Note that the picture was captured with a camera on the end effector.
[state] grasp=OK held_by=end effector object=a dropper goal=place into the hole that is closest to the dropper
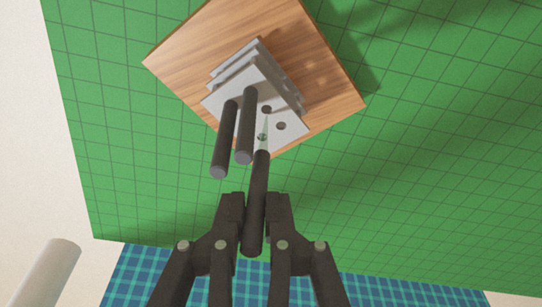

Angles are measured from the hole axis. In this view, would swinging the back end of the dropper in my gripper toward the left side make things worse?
Yes

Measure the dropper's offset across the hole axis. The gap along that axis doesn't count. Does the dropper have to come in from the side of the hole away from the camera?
Yes
